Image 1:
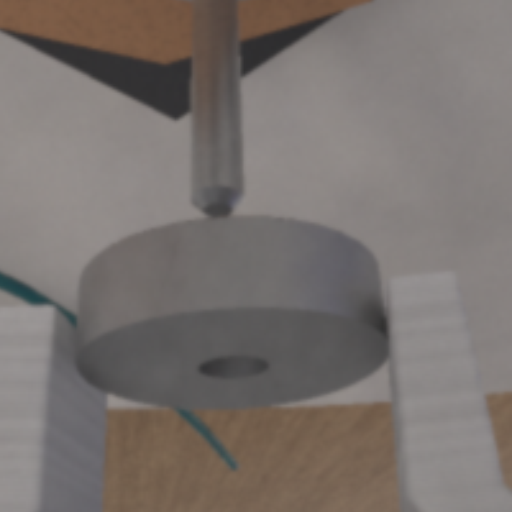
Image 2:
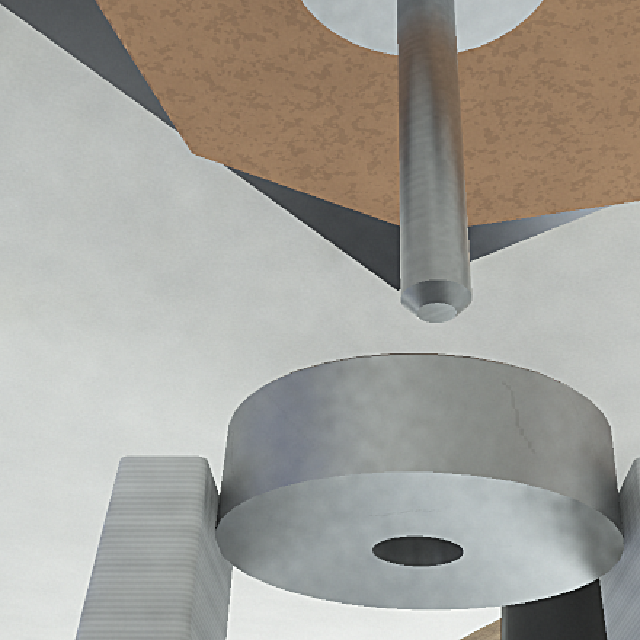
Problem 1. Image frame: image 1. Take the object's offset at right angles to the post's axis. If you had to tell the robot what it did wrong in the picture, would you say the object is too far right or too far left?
I'd say it's too far right.
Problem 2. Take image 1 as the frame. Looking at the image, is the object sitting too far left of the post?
No
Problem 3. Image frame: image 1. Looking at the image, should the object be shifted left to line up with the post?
Yes
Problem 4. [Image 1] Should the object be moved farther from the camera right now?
Yes
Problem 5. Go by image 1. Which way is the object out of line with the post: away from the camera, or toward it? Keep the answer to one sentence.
It is out of line toward the camera.
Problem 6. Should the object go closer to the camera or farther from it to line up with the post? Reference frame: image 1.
Farther
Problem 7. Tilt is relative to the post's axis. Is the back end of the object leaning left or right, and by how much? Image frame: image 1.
Right, 1.7°
